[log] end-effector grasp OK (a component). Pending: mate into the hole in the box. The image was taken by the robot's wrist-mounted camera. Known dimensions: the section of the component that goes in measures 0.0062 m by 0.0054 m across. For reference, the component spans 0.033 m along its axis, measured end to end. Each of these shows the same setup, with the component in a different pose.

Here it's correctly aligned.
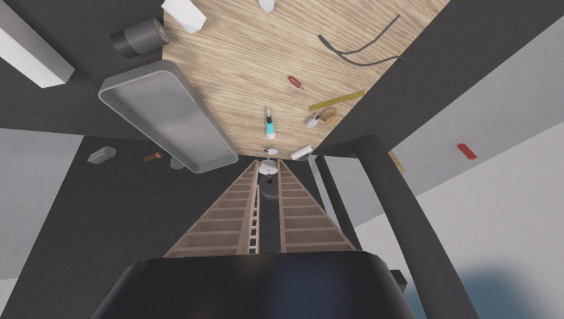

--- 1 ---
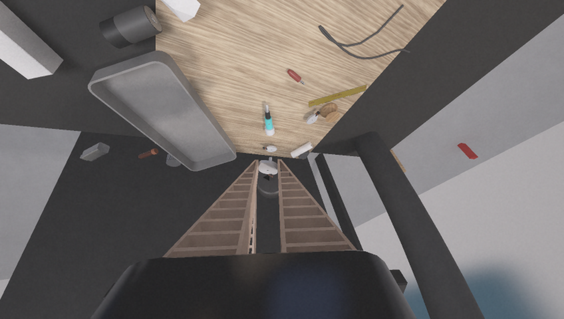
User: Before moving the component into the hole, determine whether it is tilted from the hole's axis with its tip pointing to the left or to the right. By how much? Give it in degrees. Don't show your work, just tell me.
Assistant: right, 7.4 degrees

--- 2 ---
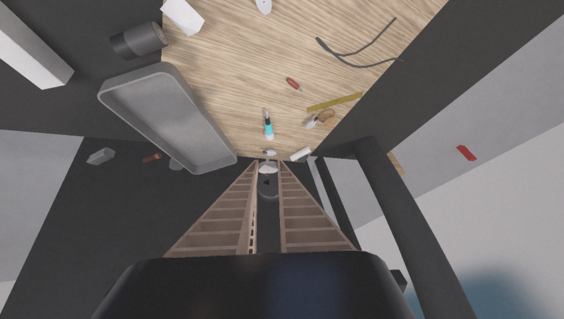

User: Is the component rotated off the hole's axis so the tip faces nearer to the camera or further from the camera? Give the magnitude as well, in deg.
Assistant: further, 6.0 degrees

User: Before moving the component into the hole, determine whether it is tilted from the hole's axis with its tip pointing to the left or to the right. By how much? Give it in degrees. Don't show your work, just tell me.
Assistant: left, 7.4 degrees

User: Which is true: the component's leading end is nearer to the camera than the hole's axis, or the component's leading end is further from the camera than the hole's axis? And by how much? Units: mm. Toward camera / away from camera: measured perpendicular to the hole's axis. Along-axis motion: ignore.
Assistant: further, 1.7 mm

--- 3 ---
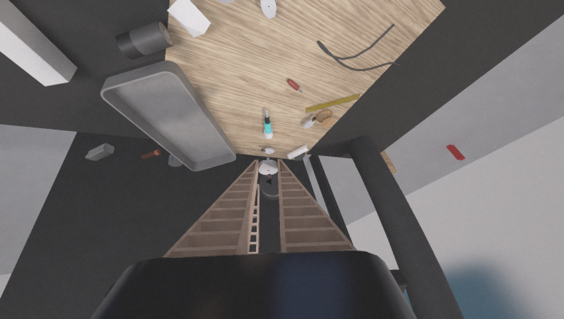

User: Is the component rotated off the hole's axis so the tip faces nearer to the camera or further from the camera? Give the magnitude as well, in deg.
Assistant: nearer, 1.6 degrees

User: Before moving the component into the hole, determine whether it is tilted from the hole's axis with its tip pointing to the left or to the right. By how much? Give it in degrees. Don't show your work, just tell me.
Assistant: right, 2.0 degrees

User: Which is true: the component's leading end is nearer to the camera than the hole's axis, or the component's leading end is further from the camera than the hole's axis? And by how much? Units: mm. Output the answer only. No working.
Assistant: nearer, 4.0 mm

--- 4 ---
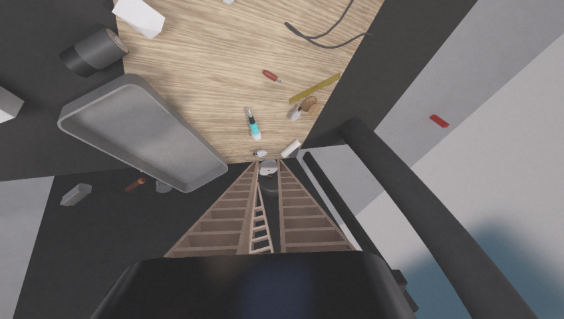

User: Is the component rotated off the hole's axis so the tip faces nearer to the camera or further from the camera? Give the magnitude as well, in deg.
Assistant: further, 2.2 degrees

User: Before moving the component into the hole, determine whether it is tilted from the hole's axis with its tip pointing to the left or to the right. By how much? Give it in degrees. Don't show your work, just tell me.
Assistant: left, 1.8 degrees

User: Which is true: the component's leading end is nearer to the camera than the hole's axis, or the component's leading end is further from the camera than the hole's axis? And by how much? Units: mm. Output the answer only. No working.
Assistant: nearer, 0.4 mm

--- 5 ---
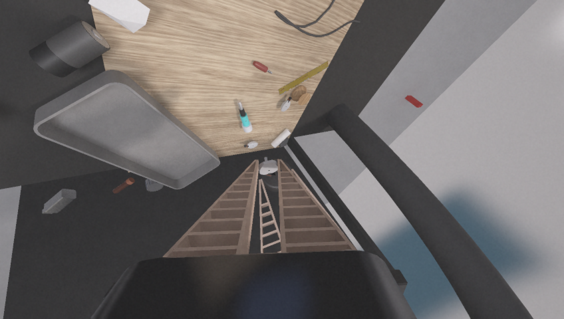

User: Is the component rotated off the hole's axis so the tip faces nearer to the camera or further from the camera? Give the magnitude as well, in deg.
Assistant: 0.0 degrees

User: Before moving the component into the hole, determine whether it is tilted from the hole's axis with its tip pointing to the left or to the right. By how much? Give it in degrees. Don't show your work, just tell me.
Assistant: 0.0 degrees

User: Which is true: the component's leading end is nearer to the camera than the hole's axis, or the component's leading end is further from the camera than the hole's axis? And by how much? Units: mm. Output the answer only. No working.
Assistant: nearer, 3.5 mm

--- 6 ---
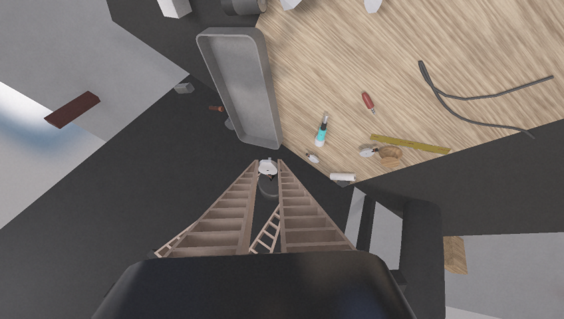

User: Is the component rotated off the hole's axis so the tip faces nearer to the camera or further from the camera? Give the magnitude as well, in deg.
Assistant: nearer, 1.1 degrees

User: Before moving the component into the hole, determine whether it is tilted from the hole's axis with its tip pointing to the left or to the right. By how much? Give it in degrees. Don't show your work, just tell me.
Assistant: right, 1.7 degrees

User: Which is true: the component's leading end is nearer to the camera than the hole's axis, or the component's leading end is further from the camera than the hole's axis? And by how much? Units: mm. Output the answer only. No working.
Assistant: further, 0.8 mm

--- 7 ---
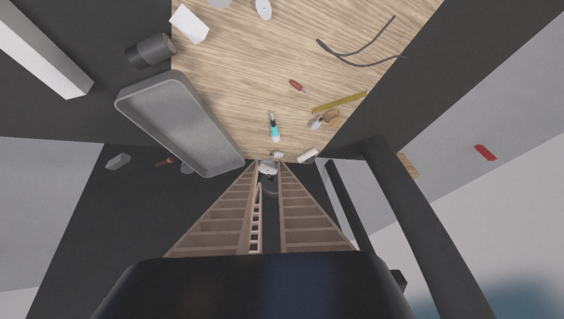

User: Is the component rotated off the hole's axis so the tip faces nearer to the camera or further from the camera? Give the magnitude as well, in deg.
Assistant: further, 3.0 degrees

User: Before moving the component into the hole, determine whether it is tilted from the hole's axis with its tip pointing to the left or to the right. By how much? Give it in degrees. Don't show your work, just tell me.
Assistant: left, 2.8 degrees

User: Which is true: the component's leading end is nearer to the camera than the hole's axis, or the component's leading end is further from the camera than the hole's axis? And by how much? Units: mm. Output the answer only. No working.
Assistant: nearer, 6.0 mm
